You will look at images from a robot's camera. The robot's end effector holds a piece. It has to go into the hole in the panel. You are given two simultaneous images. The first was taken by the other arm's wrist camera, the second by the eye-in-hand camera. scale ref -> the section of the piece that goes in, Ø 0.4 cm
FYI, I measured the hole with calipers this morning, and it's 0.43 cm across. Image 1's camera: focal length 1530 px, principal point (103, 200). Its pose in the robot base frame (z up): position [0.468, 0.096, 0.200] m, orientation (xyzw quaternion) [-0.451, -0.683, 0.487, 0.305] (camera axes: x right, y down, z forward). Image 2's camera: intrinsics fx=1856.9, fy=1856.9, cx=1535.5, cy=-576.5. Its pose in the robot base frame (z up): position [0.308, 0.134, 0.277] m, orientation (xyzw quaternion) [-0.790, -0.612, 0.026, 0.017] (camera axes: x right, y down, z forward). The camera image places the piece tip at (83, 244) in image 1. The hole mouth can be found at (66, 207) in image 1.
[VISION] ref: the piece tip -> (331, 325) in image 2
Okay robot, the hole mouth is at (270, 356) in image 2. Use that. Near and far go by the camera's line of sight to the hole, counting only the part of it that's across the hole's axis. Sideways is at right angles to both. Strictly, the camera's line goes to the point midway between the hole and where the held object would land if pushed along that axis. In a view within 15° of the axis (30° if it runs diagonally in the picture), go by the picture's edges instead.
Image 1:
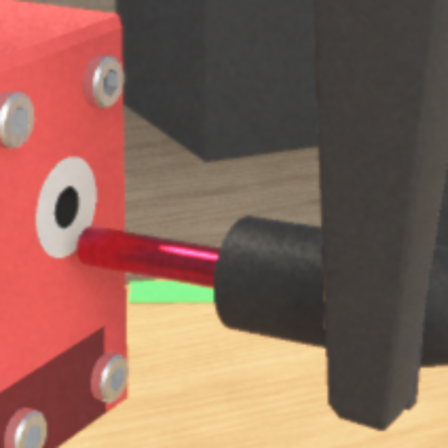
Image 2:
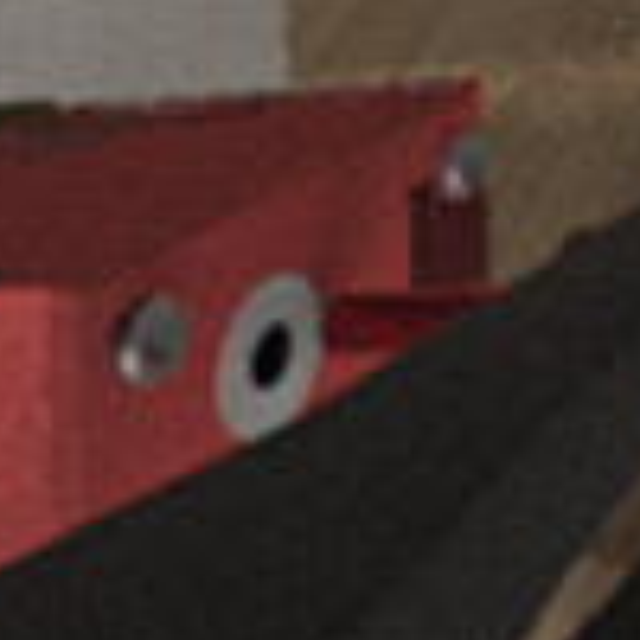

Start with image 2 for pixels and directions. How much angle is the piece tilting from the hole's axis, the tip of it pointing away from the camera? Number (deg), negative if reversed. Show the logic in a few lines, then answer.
If it were straight, the piece would be seen about 57° from end-on
It's seen about 55° from end-on
Its rear end leans 57 - 55 = 2° nearer to the camera, so its tip points further from the camera
=> 2
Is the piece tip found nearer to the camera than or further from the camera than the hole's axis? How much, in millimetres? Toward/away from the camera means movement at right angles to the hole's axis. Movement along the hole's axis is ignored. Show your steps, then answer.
Image 2: tip at (331, 325), hole at (270, 356)
Image 1: tip at (83, 244), hole at (66, 207)
Let g be the gap along the axis, d the offset away from image 2's camera, and s the offset downward in image 2
s ≈ -1.7 mm
In image 2 it looks 3.3 mm out along the axis: 0.83 g + 0.56 d = 3.3
In image 1 it looks 3.2 mm across the axis (down is positive): 1.0 d + 0.07 s = 3.2
Solving: g = 1.7 mm, d = 3.3 mm
=> Further, 3.3 mm
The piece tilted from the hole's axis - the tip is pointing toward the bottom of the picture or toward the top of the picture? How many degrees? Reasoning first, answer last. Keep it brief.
Tip at (331, 325)
10 mm back along its center line: (467, 317)
If it were straight, that would be at (471, 315)
The difference has a component of 1.5 px toward the bottom of the picture
At about 15.93 px/mm, that's 1.5 / 15.93 = 0.1 mm
Its rear end leans asin(0.1 / 10) = 1° that way, so its tip points toward the top of the picture
=> Up, 1 degree
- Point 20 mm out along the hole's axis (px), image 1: (242, 245)
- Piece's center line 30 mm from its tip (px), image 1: (360, 294)
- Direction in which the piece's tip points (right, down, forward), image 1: [-0.83, -0.13, 0.54]
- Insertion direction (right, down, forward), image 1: [-0.83, -0.17, 0.53]
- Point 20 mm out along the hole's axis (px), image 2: (559, 335)
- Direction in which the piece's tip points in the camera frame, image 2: [-0.99, 0.09, 0.06]
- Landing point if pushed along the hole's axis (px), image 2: (307, 327)
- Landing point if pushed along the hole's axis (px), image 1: (69, 241)
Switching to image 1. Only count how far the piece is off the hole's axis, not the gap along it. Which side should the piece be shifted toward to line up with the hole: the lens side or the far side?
the lens side
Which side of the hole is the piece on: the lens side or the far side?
the far side
